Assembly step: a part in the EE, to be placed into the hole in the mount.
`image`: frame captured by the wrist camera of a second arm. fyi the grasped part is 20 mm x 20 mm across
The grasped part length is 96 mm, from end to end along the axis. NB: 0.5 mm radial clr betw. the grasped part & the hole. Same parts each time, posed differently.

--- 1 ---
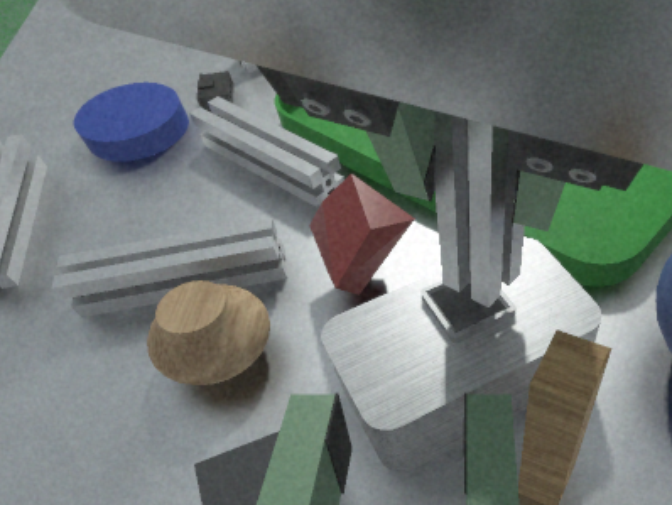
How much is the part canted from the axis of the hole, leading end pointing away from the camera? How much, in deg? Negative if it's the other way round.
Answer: -1.8
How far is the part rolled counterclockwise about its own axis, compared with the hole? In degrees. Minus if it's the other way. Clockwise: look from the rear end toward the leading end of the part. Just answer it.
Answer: 24.2
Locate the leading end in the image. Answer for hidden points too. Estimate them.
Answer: [481, 278]
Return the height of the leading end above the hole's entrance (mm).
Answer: 9.7

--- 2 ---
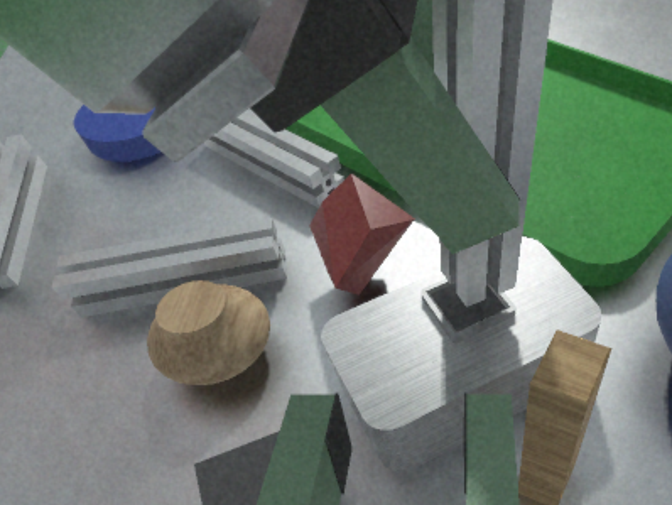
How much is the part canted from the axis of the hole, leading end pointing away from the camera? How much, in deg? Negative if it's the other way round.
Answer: -1.7
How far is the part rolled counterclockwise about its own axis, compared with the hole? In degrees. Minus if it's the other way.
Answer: -1.0
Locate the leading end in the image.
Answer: [477, 279]
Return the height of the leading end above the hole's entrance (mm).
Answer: 8.2

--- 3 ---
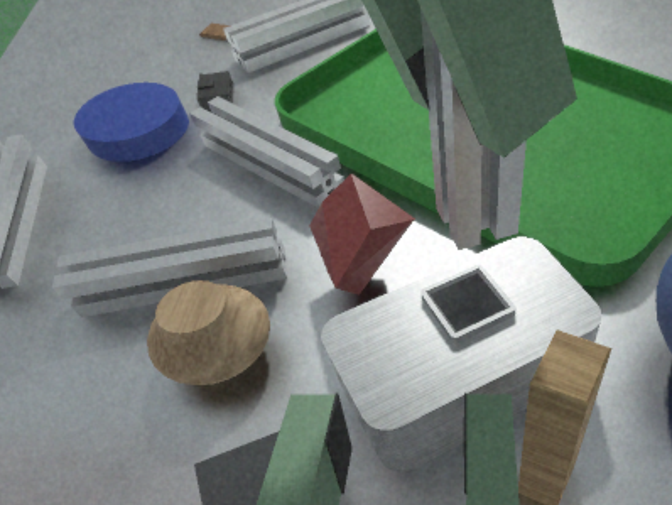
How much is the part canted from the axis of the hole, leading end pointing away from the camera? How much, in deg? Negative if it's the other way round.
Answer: 2.3
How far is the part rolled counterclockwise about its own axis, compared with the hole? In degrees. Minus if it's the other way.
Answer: -8.4
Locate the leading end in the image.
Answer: [476, 220]
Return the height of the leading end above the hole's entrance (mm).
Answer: 34.9

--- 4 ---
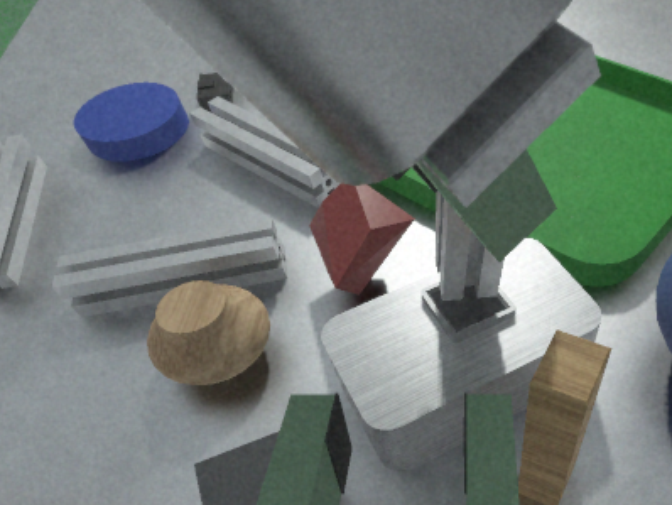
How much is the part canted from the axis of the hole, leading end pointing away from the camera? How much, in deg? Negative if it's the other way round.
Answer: 4.4
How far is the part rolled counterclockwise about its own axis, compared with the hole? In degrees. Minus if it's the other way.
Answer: -19.8
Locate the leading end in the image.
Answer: [465, 276]
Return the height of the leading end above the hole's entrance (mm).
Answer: 6.7

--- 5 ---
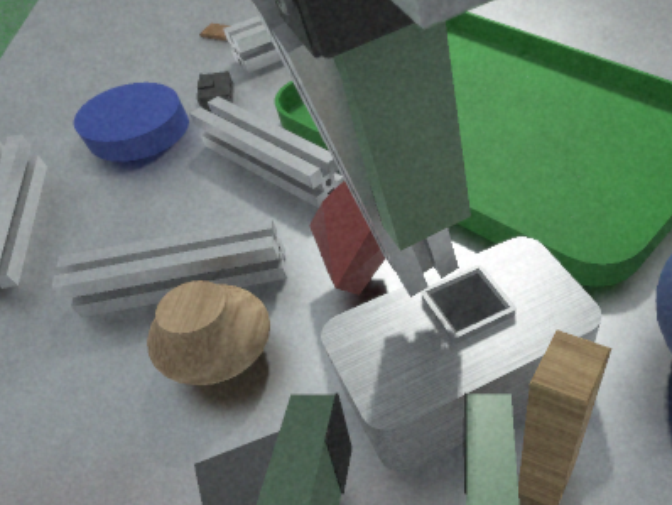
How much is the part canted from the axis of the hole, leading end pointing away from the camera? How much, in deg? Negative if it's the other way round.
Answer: 13.6
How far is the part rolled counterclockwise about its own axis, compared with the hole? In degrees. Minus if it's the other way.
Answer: 0.0
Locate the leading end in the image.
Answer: [421, 262]
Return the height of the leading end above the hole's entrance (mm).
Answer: 14.0

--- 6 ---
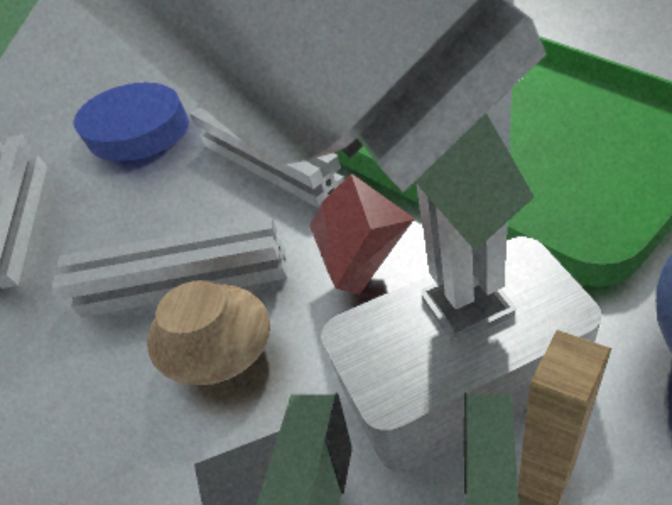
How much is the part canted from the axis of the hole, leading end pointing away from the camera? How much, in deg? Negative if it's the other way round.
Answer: 0.0
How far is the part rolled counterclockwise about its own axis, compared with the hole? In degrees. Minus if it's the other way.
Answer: 0.0
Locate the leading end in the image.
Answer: [466, 279]
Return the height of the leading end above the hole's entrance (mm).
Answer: 10.2

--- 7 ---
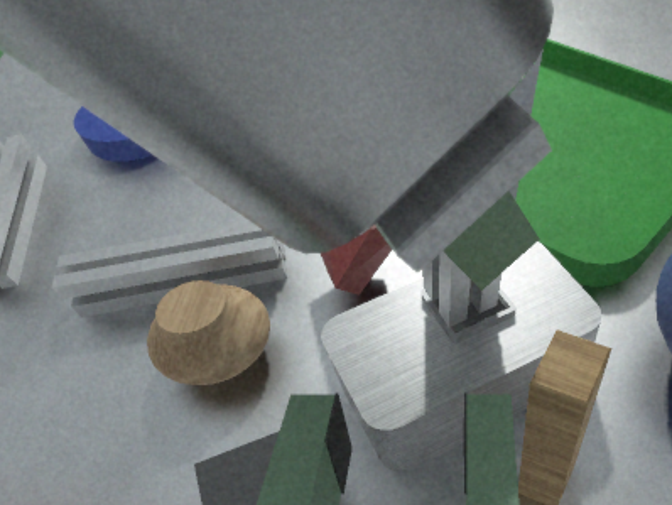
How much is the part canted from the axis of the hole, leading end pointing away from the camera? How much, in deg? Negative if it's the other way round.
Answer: 7.7
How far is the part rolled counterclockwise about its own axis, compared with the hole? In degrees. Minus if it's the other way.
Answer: 0.0
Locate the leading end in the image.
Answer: [459, 295]
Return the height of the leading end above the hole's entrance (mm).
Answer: 1.8

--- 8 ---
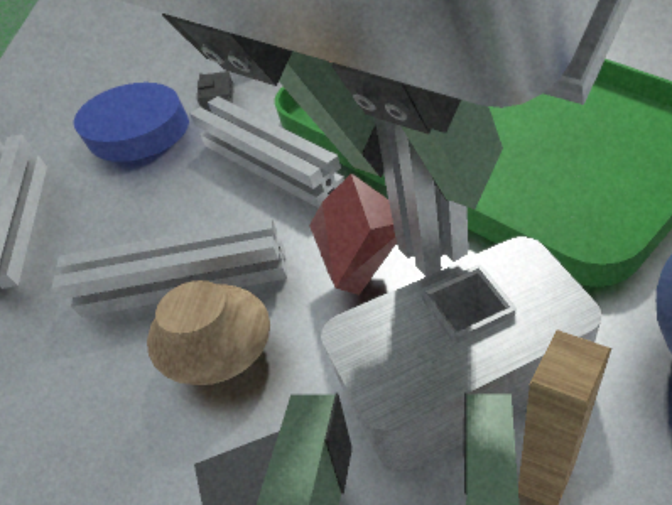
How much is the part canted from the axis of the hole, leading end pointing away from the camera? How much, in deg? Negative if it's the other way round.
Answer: 0.0
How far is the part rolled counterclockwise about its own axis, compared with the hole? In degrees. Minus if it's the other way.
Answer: 7.1
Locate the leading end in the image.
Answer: [432, 251]
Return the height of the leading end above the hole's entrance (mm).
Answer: 1.5
